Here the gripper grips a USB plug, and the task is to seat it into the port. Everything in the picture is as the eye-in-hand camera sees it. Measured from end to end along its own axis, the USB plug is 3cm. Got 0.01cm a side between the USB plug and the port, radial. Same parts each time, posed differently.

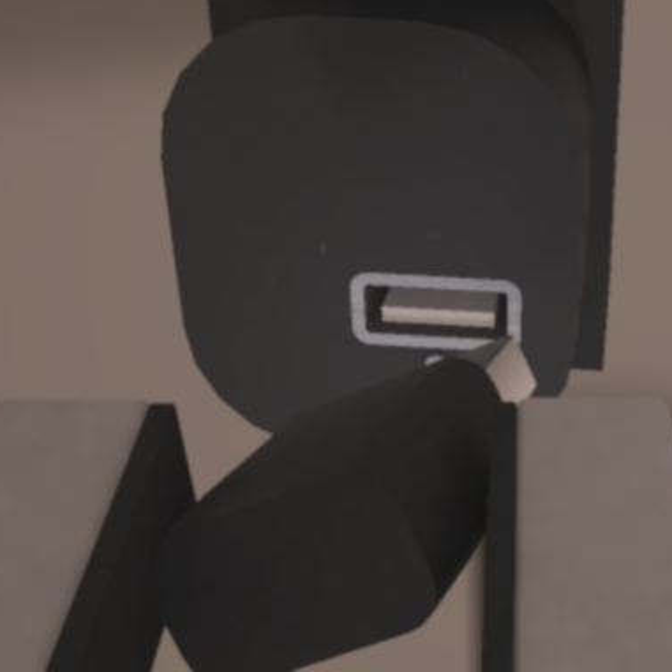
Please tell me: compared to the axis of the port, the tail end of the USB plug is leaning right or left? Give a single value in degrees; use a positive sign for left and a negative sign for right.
11

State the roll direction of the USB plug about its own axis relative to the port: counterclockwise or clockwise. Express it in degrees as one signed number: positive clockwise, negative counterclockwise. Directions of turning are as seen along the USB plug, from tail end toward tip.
-28

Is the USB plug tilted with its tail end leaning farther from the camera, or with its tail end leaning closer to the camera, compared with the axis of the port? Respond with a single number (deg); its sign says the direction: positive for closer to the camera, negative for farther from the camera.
10

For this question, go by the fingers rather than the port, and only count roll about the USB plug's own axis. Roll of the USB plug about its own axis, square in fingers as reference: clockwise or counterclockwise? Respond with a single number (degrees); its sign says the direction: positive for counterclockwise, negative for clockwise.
25
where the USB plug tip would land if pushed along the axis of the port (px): (476, 312)
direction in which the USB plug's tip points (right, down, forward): [0.15, -0.23, 0.96]

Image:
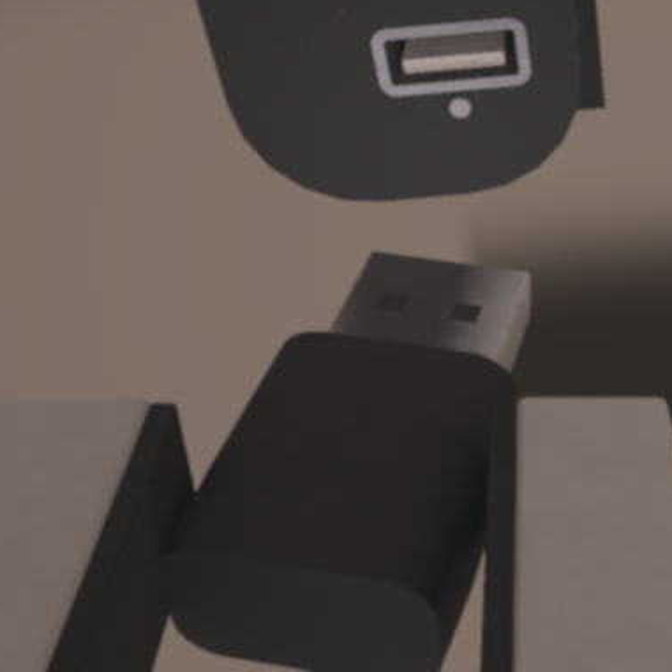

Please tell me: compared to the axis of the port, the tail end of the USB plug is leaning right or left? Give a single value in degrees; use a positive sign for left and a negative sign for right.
12

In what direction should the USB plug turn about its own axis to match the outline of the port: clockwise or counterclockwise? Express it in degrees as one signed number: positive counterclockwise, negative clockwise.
7

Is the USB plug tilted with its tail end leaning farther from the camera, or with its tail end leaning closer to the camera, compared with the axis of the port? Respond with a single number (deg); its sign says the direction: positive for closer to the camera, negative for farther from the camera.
-3

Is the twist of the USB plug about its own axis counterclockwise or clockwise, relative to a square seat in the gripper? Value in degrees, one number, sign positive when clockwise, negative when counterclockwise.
0
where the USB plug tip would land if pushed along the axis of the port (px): (469, 91)
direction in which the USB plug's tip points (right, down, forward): [0.15, -0.58, 0.80]

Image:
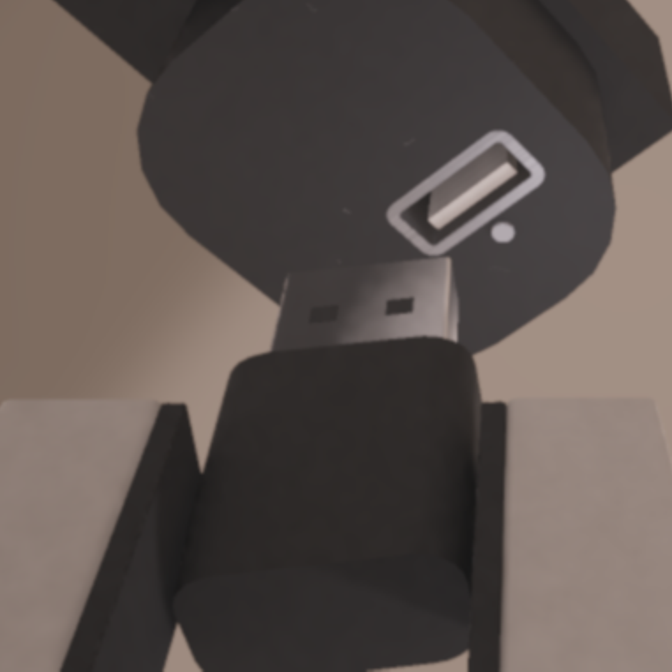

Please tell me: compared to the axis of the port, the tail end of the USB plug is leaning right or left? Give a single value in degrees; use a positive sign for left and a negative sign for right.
-1

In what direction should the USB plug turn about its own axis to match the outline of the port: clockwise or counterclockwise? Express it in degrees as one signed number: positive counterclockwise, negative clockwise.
34

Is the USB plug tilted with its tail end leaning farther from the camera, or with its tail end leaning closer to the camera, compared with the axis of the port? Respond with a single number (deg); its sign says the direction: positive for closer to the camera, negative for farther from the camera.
1

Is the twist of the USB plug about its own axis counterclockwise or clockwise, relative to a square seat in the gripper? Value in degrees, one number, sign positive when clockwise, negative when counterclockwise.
-6
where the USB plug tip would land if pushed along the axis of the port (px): (395, 154)
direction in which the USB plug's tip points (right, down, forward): [-0.09, -0.57, 0.82]

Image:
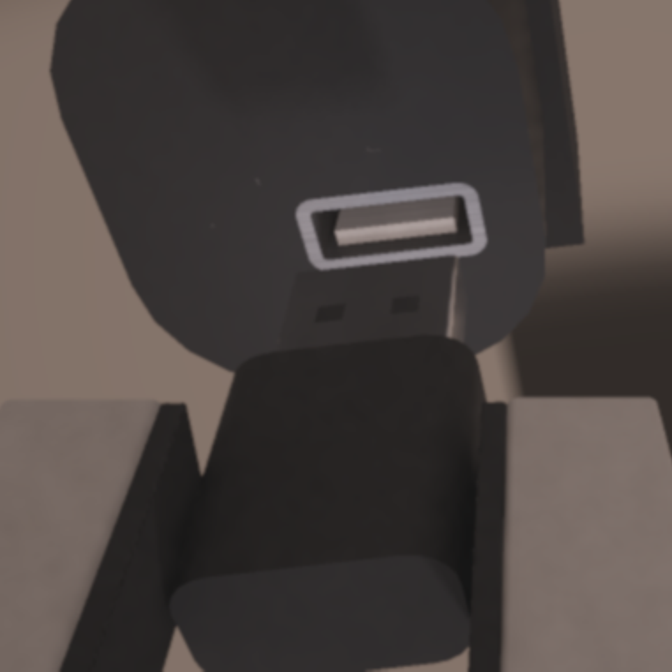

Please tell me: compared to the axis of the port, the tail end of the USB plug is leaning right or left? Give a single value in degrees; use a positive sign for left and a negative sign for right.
0

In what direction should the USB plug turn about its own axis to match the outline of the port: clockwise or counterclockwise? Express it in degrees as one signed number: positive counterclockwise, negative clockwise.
0

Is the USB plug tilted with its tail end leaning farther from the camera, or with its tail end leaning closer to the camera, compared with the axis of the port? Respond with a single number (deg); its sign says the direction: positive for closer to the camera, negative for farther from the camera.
0

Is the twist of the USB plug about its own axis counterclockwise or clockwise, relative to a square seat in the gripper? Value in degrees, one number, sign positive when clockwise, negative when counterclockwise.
-8
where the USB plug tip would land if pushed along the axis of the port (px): (392, 229)
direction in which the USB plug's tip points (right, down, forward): [-0.06, -0.57, 0.82]

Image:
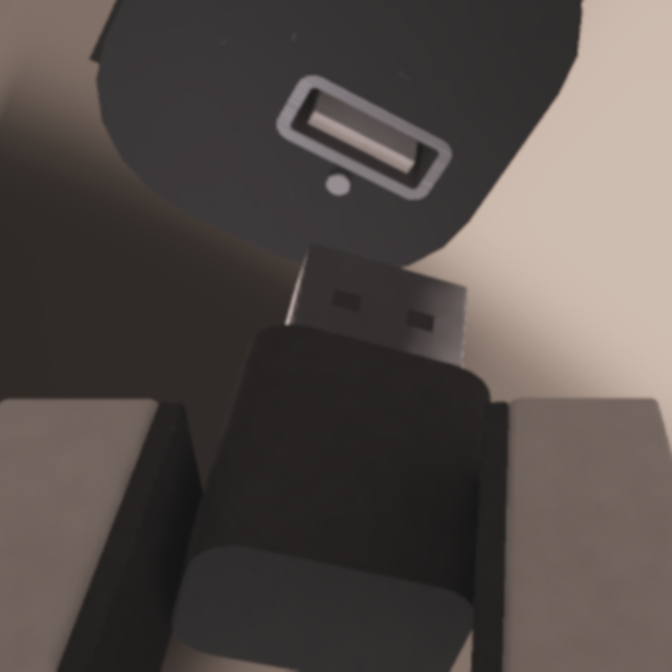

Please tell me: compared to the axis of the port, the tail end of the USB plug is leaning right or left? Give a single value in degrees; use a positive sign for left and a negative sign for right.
0

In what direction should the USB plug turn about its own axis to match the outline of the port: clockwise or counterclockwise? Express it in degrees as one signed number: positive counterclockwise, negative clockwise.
-11

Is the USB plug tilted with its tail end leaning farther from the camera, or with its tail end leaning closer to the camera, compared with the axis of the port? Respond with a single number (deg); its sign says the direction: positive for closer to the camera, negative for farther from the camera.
0

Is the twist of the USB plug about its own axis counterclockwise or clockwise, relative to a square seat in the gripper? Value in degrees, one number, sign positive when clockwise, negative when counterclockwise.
20
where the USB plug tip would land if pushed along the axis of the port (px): (405, 156)
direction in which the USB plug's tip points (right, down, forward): [-0.06, -0.57, 0.82]

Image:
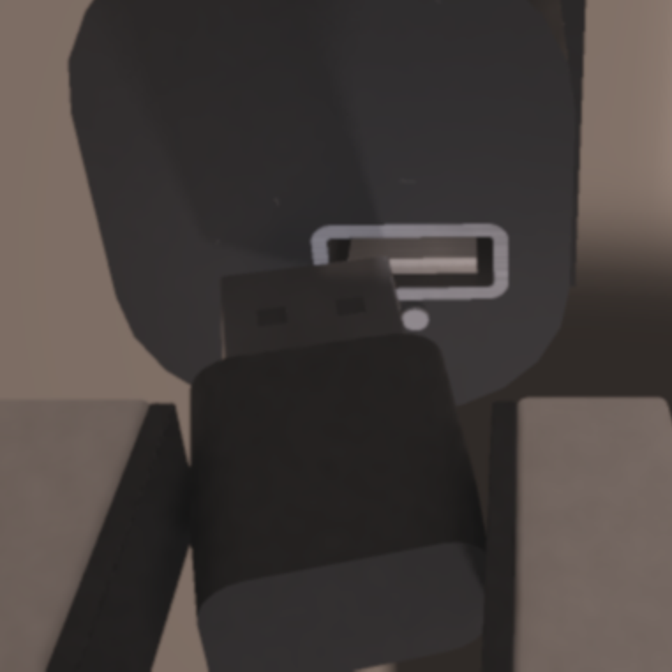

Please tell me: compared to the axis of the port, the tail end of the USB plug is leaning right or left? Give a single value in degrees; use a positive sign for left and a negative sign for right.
-11

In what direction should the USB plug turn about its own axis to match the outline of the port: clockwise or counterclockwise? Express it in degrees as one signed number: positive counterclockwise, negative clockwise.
0

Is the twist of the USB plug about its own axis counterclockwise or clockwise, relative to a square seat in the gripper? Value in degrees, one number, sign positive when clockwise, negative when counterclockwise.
0
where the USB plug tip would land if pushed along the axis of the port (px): (311, 274)
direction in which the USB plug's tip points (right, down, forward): [-0.29, -0.56, 0.77]

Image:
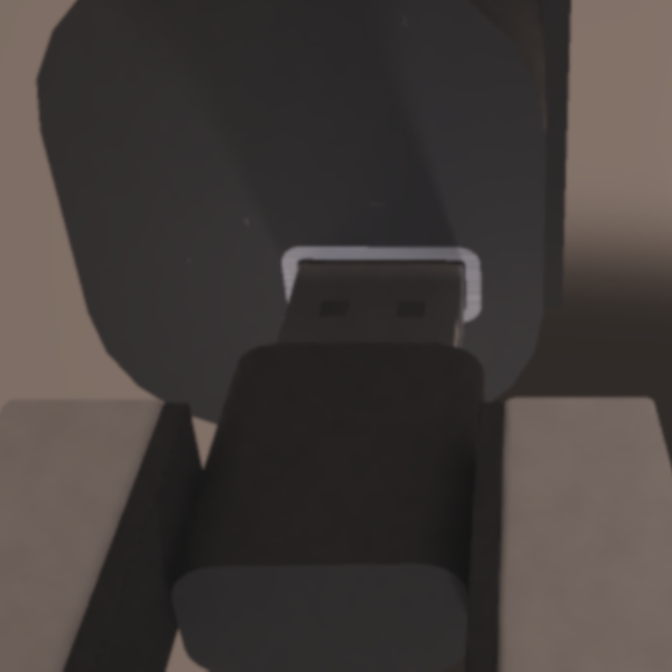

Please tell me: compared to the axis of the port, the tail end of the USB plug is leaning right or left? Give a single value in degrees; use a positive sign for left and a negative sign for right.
0

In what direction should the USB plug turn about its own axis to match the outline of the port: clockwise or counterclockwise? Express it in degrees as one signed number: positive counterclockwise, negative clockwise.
0

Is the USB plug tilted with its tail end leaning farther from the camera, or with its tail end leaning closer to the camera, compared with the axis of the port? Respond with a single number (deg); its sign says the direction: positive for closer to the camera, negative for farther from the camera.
0

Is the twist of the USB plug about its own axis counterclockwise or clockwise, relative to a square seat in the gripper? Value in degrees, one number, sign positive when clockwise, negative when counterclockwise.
0
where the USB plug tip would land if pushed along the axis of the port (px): (383, 285)
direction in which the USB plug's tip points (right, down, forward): [-0.06, -0.57, 0.82]

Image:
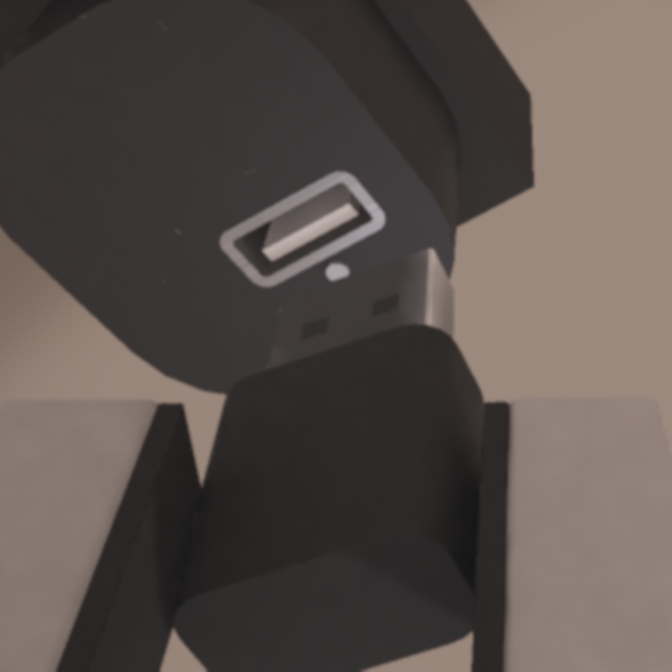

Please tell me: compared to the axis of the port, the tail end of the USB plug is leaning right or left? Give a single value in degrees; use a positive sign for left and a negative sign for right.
-1

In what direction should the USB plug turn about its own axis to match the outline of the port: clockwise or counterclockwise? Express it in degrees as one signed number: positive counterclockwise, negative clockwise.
11

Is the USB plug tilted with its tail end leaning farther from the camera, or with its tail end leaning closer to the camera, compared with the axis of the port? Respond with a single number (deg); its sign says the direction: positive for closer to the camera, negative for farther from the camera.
1

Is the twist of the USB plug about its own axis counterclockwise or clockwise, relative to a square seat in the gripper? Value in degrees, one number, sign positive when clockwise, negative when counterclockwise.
-21
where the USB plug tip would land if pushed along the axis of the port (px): (389, 171)
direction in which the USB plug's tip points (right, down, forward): [-0.11, -0.55, 0.83]
